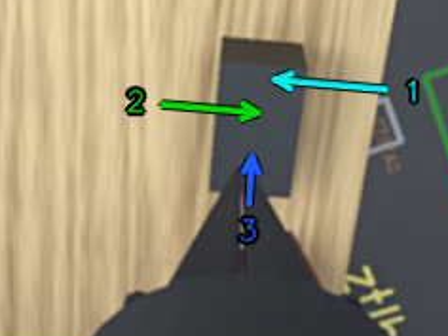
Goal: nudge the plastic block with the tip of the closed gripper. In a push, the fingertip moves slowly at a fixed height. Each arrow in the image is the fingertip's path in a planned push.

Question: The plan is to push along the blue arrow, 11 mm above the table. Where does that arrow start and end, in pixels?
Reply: From (249, 204) to (252, 157)

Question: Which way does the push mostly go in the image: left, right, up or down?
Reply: up

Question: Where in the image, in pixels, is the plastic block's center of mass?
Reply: (255, 116)

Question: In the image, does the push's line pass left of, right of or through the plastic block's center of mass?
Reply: Through it

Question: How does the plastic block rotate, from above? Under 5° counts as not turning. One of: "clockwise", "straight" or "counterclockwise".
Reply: straight
